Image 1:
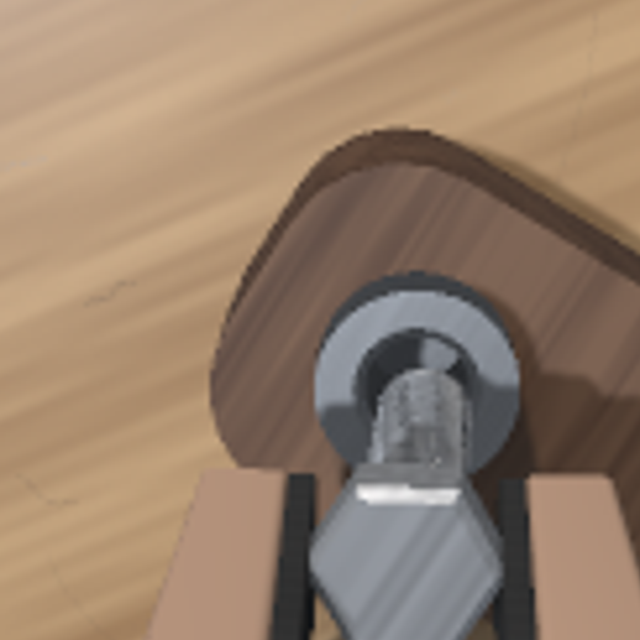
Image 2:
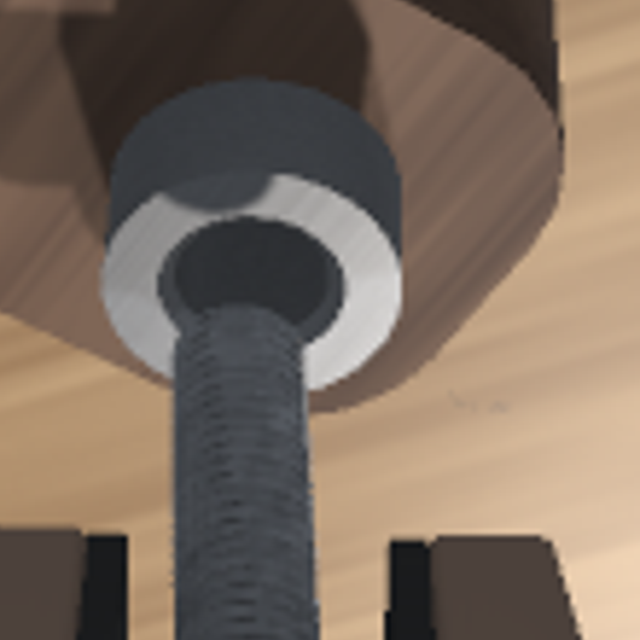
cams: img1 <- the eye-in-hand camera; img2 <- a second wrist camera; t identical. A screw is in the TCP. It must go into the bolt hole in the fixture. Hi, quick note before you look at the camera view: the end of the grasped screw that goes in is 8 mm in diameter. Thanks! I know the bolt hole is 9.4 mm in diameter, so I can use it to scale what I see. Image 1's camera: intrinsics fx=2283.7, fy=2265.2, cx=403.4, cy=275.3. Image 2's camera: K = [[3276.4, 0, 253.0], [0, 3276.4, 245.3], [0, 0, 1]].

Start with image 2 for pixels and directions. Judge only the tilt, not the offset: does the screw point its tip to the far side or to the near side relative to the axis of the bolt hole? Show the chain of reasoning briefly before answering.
Tip at (238, 353)
20 mm back along its center line: (245, 588)
If it were straight, that would be at (225, 603)
The difference has a component of 15.1 px to the near side
At about 12.79 px/mm, that's 15.1 / 12.79 = 1.2 mm
Its tail end leans asin(1.2 / 20) = 3° that way, so its tip points to the far side
Answer: Far side

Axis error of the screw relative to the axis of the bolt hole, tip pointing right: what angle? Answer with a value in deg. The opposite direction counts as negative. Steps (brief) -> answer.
Tip at (238, 353)
20 mm back along its center line: (245, 588)
If it were straight, that would be at (225, 603)
The difference has a component of 19.2 px right
At about 18.54 px/mm, that's 19.2 / 18.54 = 1.0 mm
Its tail end leans asin(1.0 / 20) = 3° that way, so its tip points left
Answer: -3
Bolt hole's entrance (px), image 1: (417, 391)
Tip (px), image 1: (425, 410)
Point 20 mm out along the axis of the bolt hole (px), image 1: (420, 451)
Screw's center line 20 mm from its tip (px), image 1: (415, 489)
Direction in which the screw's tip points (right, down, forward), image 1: [0.05, -0.25, 0.97]
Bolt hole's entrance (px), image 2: (251, 288)
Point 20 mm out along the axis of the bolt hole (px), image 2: (240, 526)
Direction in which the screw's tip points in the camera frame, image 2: [-0.02, -0.61, 0.80]
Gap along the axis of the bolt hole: 6.1 mm
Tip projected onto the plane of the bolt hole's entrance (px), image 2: (241, 285)
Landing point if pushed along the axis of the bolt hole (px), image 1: (424, 393)

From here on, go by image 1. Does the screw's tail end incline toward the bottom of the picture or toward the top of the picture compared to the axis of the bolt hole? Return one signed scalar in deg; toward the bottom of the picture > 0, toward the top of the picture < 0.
+3
